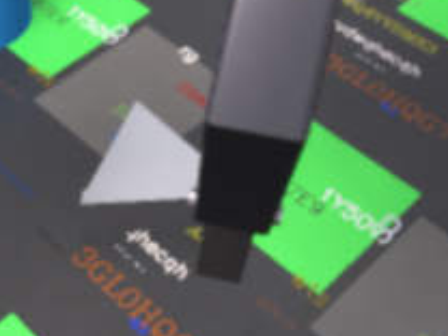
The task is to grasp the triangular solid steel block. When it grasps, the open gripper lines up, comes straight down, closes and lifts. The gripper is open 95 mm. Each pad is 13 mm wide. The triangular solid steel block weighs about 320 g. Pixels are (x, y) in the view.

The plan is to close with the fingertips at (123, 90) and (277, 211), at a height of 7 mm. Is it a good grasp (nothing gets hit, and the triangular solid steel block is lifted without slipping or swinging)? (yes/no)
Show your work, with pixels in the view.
Way in: clear.
Between the pads: nothing. They close 4 mm to the side of it.
Answer: no
